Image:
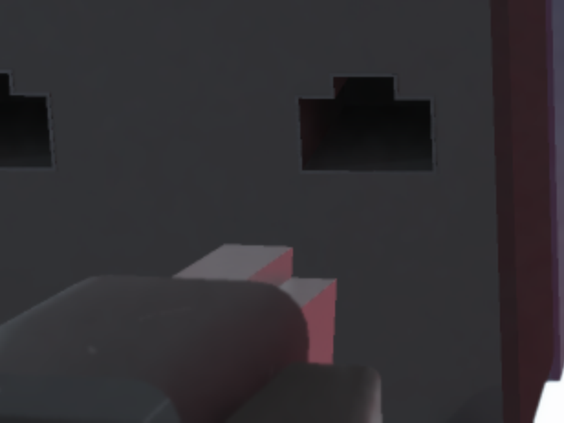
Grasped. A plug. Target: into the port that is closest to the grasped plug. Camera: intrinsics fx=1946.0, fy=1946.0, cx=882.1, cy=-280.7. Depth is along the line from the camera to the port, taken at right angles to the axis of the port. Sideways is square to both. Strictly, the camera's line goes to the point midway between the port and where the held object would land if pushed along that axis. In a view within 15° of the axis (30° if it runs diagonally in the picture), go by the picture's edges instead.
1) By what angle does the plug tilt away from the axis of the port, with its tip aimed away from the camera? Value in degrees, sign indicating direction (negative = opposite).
13

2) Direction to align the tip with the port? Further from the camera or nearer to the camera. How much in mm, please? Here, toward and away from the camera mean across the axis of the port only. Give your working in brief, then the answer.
Tip at (255, 321), port at (366, 134)
Gap along the axis ≈ 39.7 mm
Pushed straight in, it lands at (388, 101)
Its miss has a component of 39.9 px nearer to the camera
Scale that way ≈ 10.0 px/mm
Offset = 39.9 / 10.0 = 4.0 mm
Final answer: 4.0 mm further

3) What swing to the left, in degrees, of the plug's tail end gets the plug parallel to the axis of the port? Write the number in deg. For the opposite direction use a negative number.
-9
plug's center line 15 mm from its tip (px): (179, 380)
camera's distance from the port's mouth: 19.2 cm
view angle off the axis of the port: 28 degrees
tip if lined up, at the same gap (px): (228, 362)
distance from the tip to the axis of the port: 4.0 mm
